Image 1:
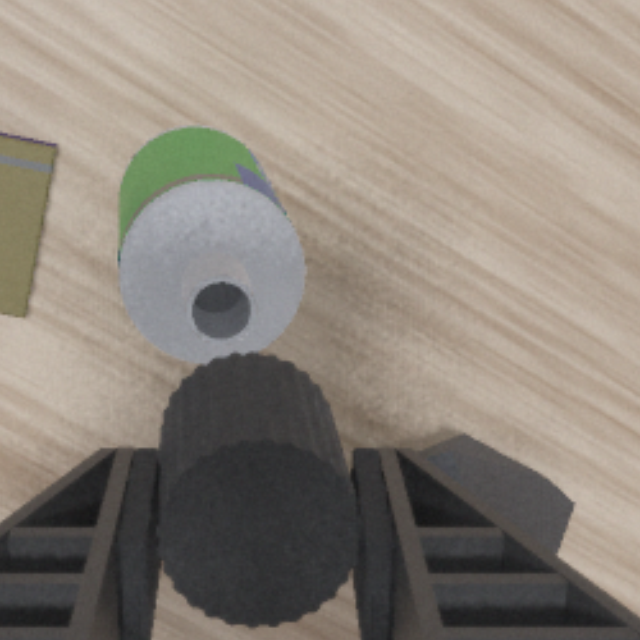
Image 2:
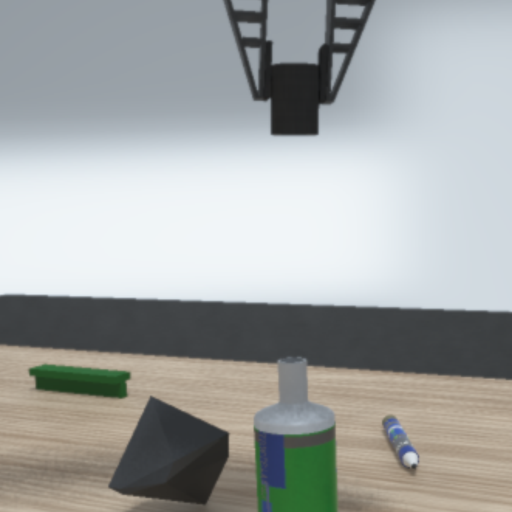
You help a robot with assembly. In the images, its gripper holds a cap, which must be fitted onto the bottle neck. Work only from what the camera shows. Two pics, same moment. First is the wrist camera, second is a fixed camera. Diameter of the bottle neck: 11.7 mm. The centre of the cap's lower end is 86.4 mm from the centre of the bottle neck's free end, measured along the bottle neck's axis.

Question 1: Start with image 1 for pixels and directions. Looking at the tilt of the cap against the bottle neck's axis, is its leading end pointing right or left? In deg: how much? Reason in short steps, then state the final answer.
Leading end at (247, 434)
20 mm back along its center line: (257, 515)
If it were straight, that would be at (266, 514)
The difference has a component of 9.2 px left
At about 11.26 px/mm, that's 9.2 / 11.26 = 0.8 mm
Its back end leans asin(0.8 / 20) = 2° that way, so its leading end points right
=> 2 deg right
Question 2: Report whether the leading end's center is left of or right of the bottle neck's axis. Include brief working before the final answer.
Leading end at (247, 434), bottle neck at (221, 310)
Gap along the axis ≈ 86.4 mm
Pushed straight on, it lands at (201, 242)
Its miss has a component of 19.1 px left
Scale that way ≈ 6.26 px/mm
Offset = 19.1 / 6.26 = 3.1 mm
=> Left
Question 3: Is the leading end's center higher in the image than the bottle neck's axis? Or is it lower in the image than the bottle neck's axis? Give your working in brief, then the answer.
Leading end at (247, 434), bottle neck at (221, 310)
Gap along the axis ≈ 86.4 mm
Pushed straight on, it lands at (201, 242)
Its miss has a component of 69.1 px up in the image
Scale that way ≈ 6.09 px/mm
Offset = 69.1 / 6.09 = 11.3 mm
=> Higher
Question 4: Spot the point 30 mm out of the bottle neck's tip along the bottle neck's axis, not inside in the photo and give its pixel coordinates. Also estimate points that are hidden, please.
(235, 368)
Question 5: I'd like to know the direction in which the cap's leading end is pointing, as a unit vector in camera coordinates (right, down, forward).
[-0.05, -0.32, 0.95]
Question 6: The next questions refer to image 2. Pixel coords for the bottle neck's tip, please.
(292, 360)
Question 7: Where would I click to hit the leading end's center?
(294, 135)
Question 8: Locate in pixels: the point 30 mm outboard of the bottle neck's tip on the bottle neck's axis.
(289, 285)
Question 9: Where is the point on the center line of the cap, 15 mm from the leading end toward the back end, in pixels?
(294, 92)
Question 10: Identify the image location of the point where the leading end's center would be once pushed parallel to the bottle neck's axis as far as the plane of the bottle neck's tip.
(302, 365)
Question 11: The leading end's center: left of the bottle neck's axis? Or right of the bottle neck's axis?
Right
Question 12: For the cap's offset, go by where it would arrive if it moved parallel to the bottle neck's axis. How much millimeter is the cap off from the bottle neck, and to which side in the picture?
4.1 mm to the right
